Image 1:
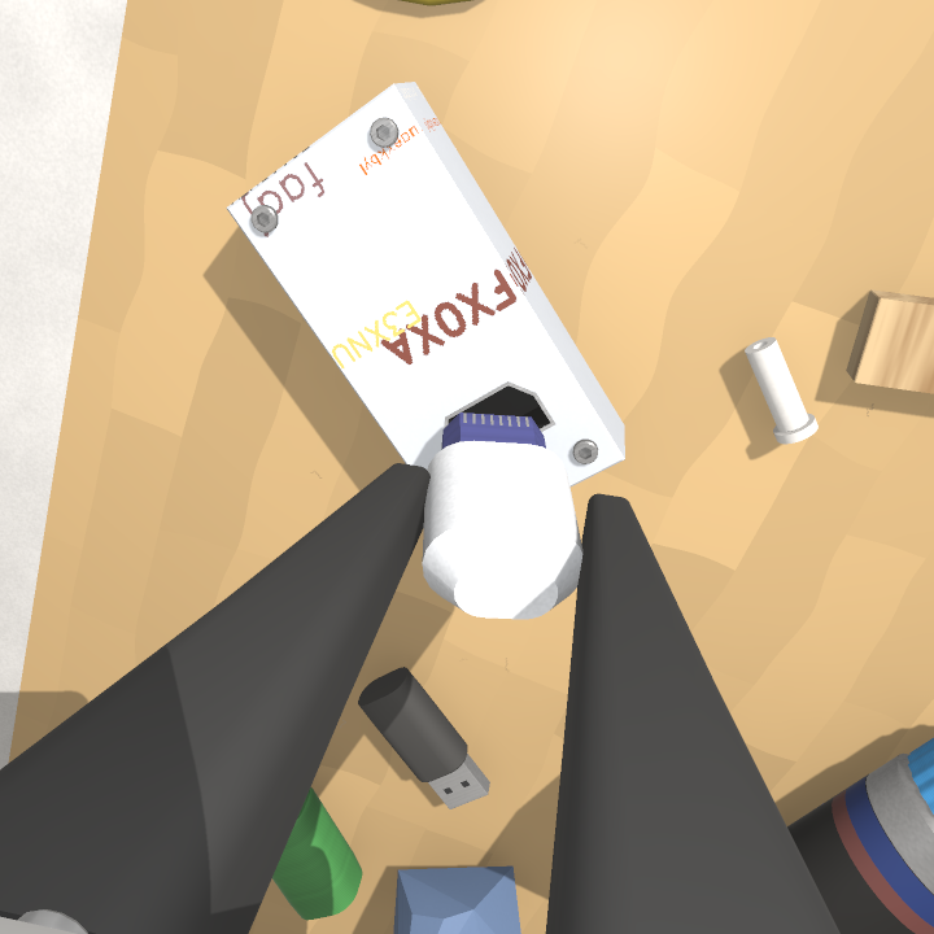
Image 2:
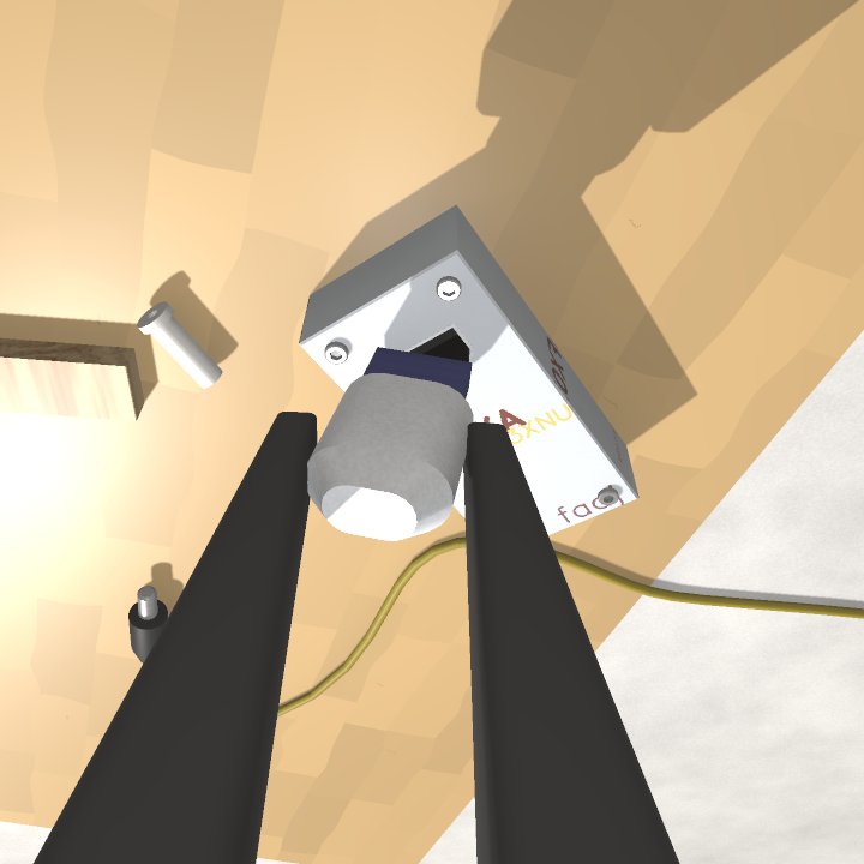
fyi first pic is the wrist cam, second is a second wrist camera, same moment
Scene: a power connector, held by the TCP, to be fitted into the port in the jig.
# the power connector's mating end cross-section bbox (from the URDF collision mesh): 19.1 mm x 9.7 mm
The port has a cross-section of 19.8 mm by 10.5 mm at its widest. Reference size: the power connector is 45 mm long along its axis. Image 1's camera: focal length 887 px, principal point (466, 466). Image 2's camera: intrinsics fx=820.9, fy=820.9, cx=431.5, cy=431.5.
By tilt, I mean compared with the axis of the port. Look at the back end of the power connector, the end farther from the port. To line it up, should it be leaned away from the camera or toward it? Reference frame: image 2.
Away
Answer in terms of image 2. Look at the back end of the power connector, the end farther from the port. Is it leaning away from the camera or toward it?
Toward it
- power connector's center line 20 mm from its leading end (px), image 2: (401, 428)
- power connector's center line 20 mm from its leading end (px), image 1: (498, 497)
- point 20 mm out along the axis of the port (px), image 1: (478, 467)
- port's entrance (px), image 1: (492, 424)
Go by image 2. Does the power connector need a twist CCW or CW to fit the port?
It needs a 38° twist CCW.
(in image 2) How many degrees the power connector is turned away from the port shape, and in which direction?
38° clockwise
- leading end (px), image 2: (422, 375)
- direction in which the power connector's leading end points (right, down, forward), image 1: [-0.02, -0.54, 0.84]
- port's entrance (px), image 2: (426, 367)
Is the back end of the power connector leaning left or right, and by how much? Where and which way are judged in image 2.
Left, 10°
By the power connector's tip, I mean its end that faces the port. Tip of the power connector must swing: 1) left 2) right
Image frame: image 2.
1
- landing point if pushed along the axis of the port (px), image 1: (495, 429)
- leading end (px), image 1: (493, 436)
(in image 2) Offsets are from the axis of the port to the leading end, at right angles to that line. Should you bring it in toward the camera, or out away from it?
Out away from it
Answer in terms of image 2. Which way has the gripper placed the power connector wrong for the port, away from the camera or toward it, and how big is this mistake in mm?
Toward the camera, 0.8 mm.
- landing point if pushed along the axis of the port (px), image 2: (423, 363)
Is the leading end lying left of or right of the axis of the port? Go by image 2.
left
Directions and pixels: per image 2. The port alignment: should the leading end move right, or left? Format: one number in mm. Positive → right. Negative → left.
0.6
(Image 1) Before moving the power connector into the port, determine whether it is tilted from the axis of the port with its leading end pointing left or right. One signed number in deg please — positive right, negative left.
-12
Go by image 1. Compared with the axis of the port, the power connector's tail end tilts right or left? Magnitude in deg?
12° right
